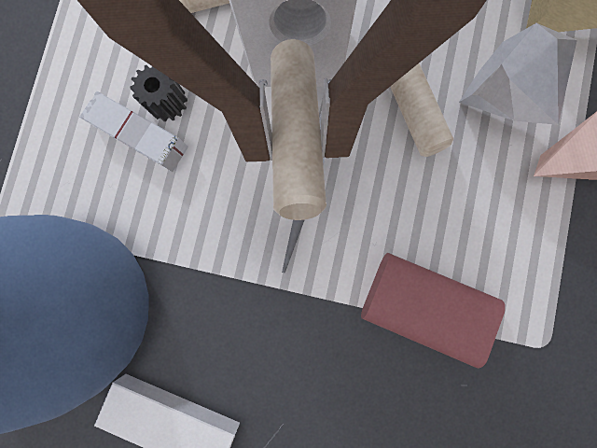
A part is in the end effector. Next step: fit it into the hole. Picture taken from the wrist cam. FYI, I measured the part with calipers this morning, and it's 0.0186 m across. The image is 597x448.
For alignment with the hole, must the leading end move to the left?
no
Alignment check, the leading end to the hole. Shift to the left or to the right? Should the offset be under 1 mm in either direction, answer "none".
right
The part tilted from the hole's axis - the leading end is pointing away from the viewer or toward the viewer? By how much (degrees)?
15° away
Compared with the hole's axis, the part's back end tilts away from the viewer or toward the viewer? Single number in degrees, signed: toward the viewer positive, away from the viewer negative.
+15
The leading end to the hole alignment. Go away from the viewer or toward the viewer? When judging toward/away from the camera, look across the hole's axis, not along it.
toward
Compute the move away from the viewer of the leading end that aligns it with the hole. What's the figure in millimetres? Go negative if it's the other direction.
-7
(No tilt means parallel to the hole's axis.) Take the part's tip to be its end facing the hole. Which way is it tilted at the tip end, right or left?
left
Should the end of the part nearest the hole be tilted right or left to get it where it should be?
right
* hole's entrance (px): (300, 24)
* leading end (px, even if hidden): (292, 56)
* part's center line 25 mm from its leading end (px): (294, 102)
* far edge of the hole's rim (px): (299, 43)
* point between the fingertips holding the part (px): (297, 149)
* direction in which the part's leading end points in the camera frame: [-0.04, -0.94, 0.34]
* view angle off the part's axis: 40°
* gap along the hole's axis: 9 mm
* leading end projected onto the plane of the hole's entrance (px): (292, 37)
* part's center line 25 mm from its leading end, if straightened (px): (291, 112)
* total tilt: 15°
